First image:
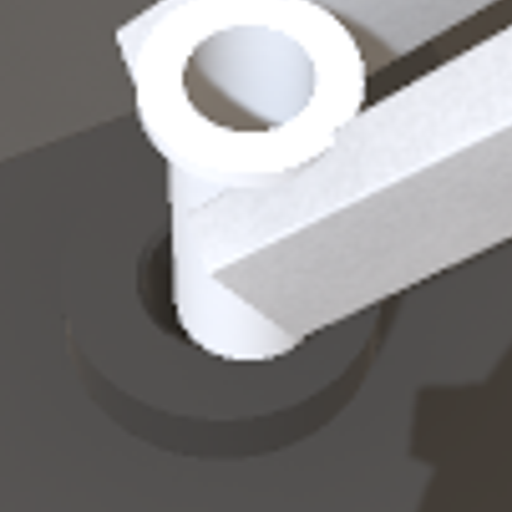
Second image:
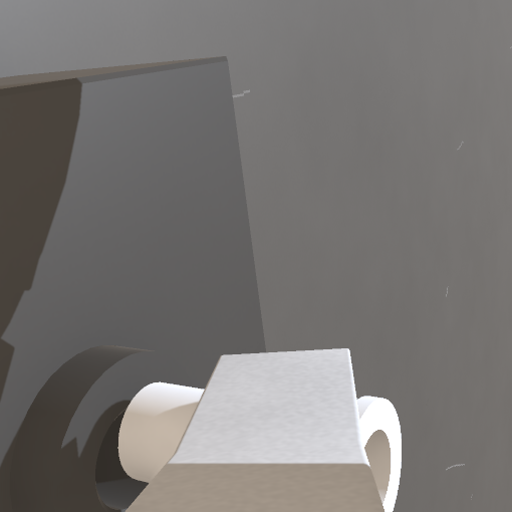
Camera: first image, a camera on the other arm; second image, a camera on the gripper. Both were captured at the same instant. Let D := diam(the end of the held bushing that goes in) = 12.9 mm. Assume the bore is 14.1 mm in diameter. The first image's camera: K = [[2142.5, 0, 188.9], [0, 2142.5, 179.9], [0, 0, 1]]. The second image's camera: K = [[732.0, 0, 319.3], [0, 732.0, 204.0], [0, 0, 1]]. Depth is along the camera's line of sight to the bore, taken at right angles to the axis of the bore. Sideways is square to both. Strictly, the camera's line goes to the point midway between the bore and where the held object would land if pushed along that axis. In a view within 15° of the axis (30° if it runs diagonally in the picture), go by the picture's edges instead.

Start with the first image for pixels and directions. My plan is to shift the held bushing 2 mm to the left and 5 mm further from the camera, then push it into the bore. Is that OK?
Yes. It's already straight, so go ahead.

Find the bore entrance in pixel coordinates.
(221, 275)

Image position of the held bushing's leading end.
(247, 296)

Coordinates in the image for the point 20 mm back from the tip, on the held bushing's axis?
(248, 171)

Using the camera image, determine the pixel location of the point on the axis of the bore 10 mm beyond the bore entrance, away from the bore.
(220, 217)

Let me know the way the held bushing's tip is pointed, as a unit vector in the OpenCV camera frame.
[0.02, 0.55, 0.83]

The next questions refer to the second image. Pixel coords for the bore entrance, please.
(136, 457)

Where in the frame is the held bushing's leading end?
(151, 430)

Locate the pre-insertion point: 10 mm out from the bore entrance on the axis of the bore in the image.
(193, 470)

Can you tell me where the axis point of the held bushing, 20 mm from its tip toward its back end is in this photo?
(278, 456)

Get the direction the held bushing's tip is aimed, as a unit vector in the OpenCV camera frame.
[-0.89, -0.02, 0.46]

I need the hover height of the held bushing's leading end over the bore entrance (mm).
4

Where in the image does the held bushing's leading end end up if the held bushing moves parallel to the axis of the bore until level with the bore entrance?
(128, 425)

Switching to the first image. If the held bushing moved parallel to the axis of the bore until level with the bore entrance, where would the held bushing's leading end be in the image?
(247, 318)

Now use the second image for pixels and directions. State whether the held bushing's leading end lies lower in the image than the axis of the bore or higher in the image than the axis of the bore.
higher

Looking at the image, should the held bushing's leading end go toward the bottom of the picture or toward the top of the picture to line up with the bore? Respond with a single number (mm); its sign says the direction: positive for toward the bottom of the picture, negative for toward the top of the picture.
+4
